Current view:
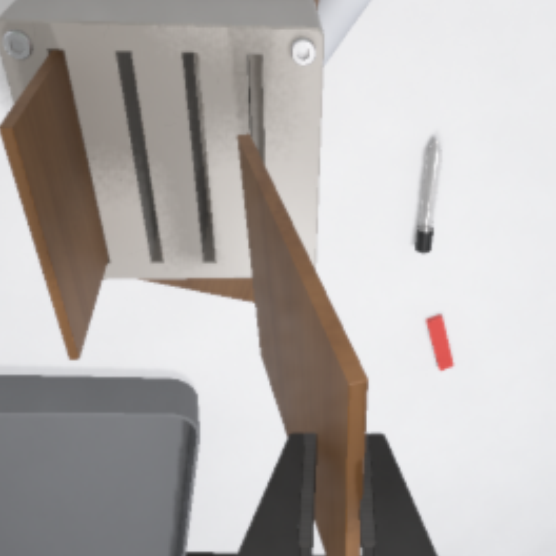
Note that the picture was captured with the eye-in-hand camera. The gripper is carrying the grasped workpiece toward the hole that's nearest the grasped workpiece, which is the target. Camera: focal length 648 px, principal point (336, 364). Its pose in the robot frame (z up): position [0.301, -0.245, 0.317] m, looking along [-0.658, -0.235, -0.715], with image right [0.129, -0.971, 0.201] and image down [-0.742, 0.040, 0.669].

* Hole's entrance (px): (258, 170)
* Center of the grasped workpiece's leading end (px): (255, 258)
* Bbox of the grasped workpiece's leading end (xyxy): [236, 133, 269, 354]
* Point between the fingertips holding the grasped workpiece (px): (336, 440)
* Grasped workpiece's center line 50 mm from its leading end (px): (310, 403)
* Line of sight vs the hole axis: 26 degrees
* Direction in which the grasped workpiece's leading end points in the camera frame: [-0.29, -0.66, 0.69]
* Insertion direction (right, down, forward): [-0.10, -0.68, 0.73]
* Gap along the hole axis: 44.1 mm
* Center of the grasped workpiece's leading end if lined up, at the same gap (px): (259, 253)
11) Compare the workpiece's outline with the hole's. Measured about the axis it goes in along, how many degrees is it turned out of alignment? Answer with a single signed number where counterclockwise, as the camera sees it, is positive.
+3 degrees
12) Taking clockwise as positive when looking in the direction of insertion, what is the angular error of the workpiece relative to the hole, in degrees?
-3°
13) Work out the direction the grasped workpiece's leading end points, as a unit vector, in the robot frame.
[-0.01, 0.09, -1.00]
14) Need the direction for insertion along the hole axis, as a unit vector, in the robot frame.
[0.01, -0.10, -0.99]
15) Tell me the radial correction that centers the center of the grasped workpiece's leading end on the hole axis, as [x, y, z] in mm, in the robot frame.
[1.5, -0.9, 0.1]
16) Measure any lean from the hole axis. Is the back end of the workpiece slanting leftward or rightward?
It slants rightward.
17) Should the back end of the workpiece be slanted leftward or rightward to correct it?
It should be slanted leftward.
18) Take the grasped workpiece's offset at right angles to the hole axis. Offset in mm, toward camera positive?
-1.4 mm
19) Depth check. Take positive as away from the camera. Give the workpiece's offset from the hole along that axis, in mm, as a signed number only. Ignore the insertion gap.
+1.4
